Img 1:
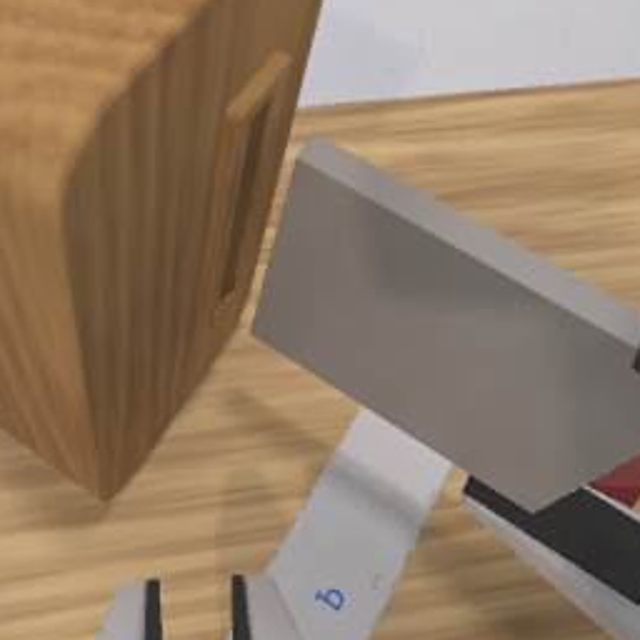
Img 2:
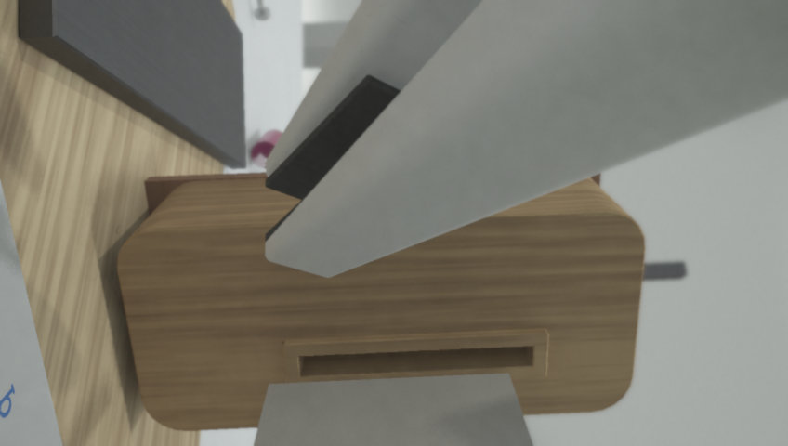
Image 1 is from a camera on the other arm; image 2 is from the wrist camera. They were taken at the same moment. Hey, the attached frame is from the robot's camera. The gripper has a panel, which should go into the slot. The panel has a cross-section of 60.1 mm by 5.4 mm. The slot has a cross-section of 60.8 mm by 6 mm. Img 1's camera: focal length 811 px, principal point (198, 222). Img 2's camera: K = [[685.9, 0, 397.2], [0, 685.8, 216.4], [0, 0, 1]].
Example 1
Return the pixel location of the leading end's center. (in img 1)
(276, 250)

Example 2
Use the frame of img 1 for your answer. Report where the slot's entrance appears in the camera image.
(240, 223)

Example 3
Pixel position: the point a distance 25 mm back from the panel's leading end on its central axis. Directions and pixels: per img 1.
(404, 327)

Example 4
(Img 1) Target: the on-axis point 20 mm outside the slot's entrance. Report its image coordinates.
(346, 286)

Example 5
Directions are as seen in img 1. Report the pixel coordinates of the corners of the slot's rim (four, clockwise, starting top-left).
(275, 91), (233, 293), (216, 315), (252, 119)

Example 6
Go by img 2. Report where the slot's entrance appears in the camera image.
(416, 361)

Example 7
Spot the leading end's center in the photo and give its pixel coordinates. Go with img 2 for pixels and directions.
(389, 387)

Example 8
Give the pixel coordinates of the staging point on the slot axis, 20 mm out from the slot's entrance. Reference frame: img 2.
(421, 408)

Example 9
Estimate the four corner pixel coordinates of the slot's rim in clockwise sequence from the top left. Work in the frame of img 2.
(298, 356), (533, 346), (533, 366), (300, 377)

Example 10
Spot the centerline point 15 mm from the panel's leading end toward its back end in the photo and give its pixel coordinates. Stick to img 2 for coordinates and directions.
(391, 423)

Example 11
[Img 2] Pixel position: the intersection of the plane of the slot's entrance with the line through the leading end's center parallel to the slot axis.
(389, 373)

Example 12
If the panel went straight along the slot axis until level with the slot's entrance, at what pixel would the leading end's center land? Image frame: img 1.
(246, 232)

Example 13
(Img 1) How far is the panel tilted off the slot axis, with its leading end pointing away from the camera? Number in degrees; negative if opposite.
0

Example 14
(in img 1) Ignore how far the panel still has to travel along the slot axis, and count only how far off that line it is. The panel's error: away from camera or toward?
Away from the camera.

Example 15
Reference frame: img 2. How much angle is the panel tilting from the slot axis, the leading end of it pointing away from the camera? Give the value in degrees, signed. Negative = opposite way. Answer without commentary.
0
